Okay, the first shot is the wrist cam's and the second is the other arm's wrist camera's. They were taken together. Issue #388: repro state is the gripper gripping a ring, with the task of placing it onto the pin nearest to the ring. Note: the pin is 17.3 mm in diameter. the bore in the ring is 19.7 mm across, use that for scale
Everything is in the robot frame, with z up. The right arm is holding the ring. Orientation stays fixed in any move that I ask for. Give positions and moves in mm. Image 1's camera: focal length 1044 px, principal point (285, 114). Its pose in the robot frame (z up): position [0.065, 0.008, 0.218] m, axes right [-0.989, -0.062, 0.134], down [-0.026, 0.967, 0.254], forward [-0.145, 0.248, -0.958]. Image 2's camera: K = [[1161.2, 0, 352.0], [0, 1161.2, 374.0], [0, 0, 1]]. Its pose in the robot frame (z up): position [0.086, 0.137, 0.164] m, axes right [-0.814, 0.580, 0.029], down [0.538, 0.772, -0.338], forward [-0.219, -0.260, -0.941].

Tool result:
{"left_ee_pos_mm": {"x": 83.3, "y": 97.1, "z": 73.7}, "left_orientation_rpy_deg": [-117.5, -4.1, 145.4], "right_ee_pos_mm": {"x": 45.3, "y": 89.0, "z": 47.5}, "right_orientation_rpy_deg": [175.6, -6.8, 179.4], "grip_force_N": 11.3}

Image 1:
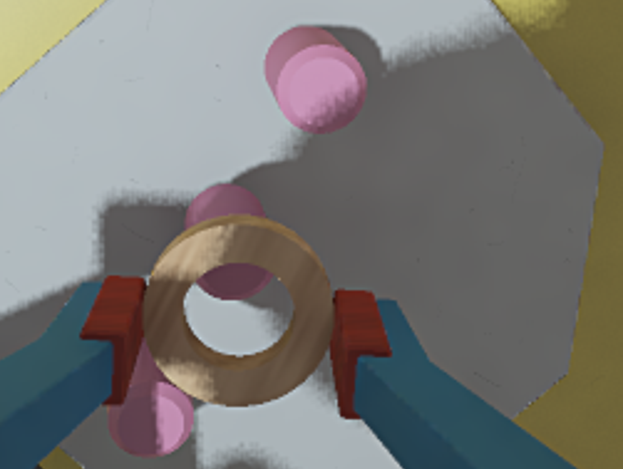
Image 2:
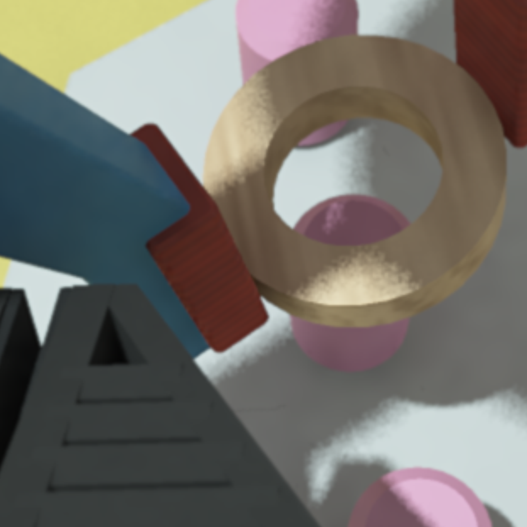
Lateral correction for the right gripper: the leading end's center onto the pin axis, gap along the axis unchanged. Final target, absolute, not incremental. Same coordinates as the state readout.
{"x": 44.7, "y": 88.1, "z": 47.5}

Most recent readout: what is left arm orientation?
[-117.5, -4.1, 145.4]

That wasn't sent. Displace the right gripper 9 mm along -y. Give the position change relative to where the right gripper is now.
{"x": 0.0, "y": -9.0, "z": 0.0}
